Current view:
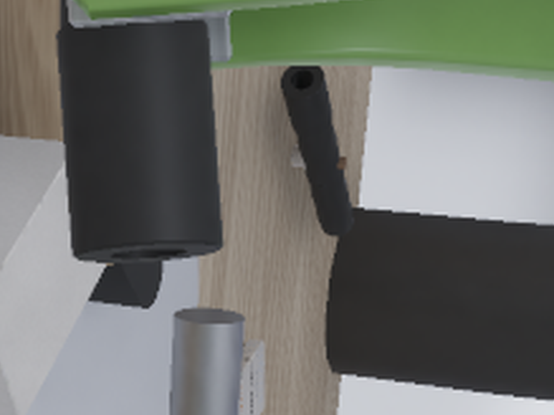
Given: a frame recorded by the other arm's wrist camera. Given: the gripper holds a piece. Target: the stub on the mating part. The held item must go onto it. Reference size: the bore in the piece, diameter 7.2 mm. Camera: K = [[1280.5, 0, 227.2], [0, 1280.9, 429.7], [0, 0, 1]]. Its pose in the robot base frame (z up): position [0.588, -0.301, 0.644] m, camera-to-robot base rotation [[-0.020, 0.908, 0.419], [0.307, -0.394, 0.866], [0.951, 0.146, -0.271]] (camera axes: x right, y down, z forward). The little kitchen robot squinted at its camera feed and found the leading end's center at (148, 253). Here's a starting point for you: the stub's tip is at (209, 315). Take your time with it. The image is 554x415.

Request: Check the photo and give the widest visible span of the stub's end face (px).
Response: 71 px
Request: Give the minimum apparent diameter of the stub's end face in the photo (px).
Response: 16 px
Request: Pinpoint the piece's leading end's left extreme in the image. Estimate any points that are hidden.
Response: (72, 258)
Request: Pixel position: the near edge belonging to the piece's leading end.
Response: (143, 245)
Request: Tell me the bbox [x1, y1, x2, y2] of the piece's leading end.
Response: [72, 243, 223, 263]
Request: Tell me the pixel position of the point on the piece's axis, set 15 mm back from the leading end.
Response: (136, 90)
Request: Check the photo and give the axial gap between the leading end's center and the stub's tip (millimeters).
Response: 5.5 mm
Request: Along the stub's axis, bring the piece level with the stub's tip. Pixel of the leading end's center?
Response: (145, 312)
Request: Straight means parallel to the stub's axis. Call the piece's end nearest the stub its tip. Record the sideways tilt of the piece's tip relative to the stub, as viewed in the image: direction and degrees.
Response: Right, 7°
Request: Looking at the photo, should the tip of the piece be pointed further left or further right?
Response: It should be pointed further left.
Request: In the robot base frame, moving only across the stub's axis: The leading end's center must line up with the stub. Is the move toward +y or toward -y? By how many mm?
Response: +y, 1.9 mm
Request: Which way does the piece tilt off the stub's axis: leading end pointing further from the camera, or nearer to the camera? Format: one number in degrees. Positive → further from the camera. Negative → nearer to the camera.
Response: -17
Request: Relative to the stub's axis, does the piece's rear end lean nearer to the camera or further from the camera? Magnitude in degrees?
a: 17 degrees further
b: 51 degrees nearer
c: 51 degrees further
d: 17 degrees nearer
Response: a
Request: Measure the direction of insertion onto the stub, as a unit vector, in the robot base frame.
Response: [0.99, -0.12, 0.00]
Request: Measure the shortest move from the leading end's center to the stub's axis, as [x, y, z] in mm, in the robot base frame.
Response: [0.2, 1.9, 5.6]
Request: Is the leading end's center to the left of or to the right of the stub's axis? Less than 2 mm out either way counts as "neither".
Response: Left
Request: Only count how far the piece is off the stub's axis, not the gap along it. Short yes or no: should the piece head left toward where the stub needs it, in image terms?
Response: No
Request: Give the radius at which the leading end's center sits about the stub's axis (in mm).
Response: 6.0 mm
